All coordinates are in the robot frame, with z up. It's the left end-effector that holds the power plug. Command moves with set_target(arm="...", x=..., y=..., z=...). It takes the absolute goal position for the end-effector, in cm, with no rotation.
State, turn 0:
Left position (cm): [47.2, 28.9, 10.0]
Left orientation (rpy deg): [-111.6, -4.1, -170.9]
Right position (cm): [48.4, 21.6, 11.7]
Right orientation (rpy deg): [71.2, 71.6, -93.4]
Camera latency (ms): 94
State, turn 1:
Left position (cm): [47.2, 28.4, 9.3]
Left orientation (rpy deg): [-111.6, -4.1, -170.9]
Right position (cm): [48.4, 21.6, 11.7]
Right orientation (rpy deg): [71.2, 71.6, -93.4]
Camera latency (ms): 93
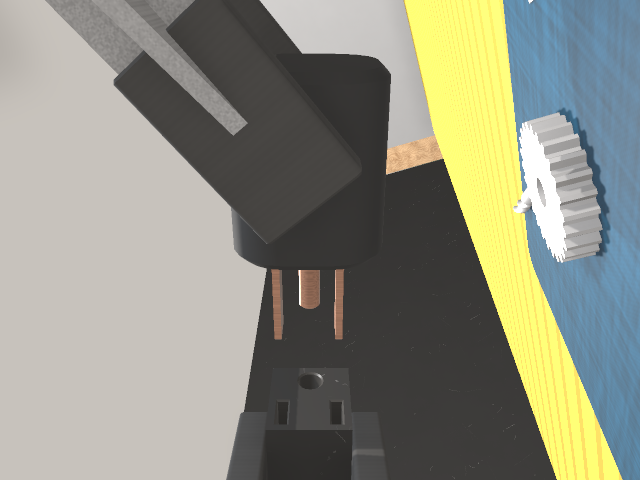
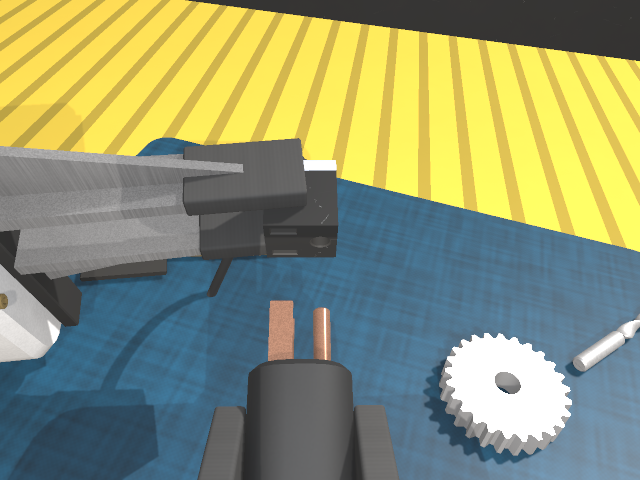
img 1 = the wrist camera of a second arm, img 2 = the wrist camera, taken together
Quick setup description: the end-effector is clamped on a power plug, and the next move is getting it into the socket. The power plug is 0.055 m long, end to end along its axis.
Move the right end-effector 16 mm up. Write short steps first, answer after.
Now at [48.4, 21.6, 11.7]
Move by [0.0, 0.0, 1.6]
x: 48.4 + 0.0 = 48.4
y: 21.6 + 0.0 = 21.6
z: 11.7 + 1.6 = 13.3
Final answer: set_target(arm="right", x=48.4, y=21.6, z=13.3)
